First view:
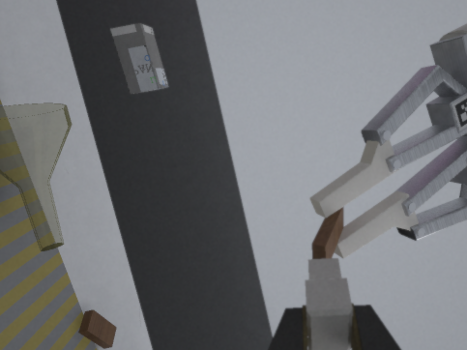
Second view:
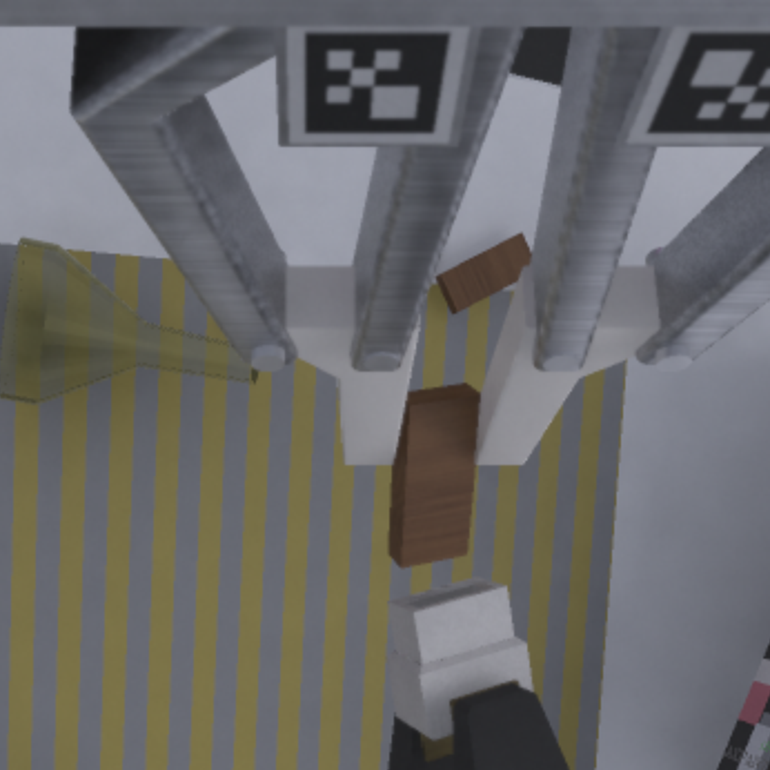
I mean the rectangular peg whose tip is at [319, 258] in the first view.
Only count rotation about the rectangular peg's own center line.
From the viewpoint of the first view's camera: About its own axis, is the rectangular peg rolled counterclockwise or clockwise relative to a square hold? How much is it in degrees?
clockwise, 21°

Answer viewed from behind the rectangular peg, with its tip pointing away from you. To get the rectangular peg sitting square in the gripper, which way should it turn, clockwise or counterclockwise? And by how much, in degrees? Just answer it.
clockwise, 21°
